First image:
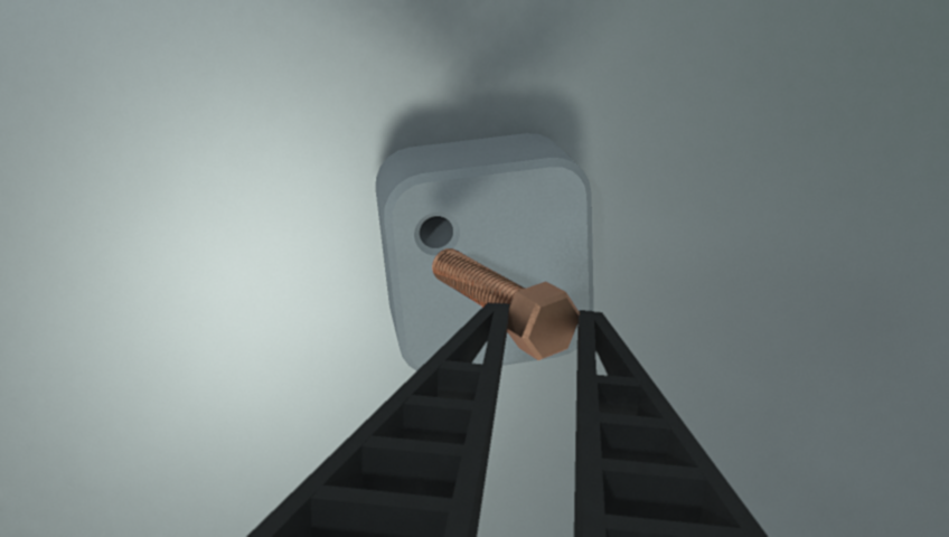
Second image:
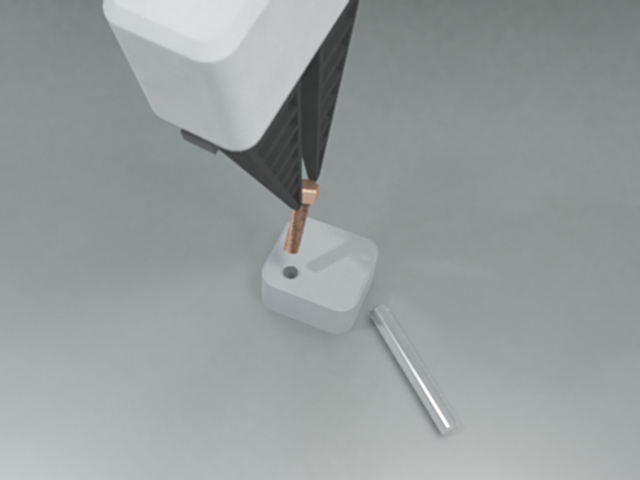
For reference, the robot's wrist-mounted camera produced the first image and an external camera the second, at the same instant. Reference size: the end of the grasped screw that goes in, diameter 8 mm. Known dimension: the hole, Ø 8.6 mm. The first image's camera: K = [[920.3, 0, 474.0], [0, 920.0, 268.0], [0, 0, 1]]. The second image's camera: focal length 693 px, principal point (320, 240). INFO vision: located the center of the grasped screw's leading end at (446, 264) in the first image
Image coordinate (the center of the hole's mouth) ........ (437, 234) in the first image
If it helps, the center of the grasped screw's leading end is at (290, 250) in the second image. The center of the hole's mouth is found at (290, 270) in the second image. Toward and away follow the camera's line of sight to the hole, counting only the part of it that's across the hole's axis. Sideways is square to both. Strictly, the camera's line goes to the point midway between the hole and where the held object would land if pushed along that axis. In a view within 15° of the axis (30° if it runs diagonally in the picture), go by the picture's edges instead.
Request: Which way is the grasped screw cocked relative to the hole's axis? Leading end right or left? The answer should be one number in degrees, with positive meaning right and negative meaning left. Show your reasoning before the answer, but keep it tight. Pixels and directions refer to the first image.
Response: Leading end at (446, 264)
30 mm back along its center line: (524, 310)
If it were straight, that would be at (470, 321)
The difference has a component of 55.0 px right
At about 5.07 px/mm, that's 55.0 / 5.07 = 10.8 mm
Its tail end leans asin(10.8 / 30) = 21° that way, so its leading end points left
So: -21
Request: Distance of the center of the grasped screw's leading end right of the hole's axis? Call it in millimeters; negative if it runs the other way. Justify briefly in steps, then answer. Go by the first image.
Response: Leading end at (446, 264), hole at (437, 234)
Gap along the axis ≈ 20.1 mm
Pushed straight in, it lands at (433, 233)
Its miss has a component of 3.2 px left
Scale that way ≈ 4.09 px/mm
Offset = 3.2 / 4.09 = 0.8 mm
So: -0.8
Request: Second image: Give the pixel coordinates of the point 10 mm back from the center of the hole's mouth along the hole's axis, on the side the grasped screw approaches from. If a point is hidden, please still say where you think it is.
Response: (291, 260)
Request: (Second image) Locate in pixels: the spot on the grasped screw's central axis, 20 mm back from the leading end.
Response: (298, 218)
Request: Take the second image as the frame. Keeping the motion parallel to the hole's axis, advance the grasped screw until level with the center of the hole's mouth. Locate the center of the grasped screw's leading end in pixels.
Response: (289, 271)
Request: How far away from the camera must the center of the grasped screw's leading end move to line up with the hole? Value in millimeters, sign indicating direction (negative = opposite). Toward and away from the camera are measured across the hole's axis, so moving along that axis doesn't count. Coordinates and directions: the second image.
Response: 0.7
